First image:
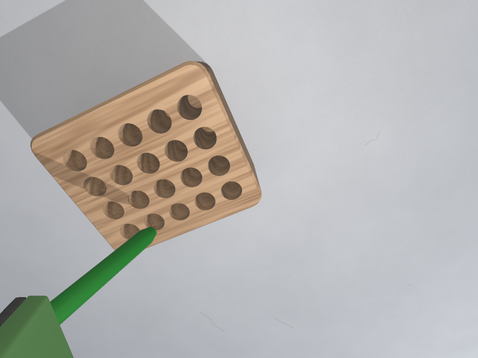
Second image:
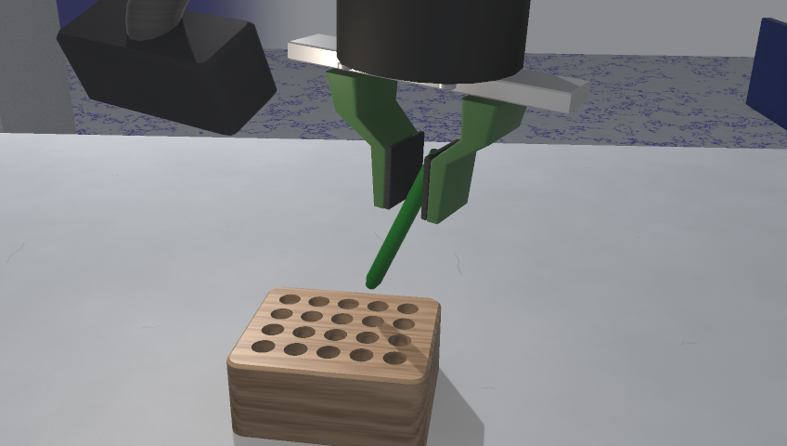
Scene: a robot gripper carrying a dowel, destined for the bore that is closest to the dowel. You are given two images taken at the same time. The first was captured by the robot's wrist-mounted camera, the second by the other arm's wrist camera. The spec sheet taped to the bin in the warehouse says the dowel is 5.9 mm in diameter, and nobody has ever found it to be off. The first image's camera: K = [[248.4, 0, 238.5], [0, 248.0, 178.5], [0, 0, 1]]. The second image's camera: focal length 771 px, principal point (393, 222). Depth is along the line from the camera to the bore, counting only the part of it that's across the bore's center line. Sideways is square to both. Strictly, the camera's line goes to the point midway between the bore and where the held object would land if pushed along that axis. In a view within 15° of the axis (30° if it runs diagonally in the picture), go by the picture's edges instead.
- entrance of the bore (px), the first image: (154, 222)
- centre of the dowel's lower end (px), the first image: (152, 231)
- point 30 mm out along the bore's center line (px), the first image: (127, 281)
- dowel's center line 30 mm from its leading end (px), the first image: (75, 296)
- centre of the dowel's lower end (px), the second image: (370, 286)
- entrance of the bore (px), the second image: (378, 306)
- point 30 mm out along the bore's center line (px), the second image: (378, 232)
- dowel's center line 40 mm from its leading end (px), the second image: (413, 203)
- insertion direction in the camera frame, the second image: [-0.01, 0.92, 0.39]
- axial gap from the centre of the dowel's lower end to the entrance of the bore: 8.9 mm
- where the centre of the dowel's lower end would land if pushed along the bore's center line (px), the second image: (370, 307)
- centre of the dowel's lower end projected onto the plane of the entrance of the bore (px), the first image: (158, 217)
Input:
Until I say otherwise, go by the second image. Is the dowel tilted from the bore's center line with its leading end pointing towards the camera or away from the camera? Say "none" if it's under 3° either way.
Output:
away
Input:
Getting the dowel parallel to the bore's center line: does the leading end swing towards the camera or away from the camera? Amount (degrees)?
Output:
towards, 14.1°
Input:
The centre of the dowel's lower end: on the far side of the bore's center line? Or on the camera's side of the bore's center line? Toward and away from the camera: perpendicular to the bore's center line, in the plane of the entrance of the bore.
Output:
camera's side
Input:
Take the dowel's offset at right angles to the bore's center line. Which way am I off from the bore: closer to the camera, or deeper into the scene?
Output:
Closer to the camera.
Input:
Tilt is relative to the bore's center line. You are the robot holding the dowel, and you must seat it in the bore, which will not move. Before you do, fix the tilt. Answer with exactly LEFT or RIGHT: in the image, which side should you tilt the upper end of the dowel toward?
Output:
LEFT
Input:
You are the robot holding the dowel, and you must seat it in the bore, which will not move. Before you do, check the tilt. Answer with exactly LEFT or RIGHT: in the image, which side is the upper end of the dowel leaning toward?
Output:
RIGHT
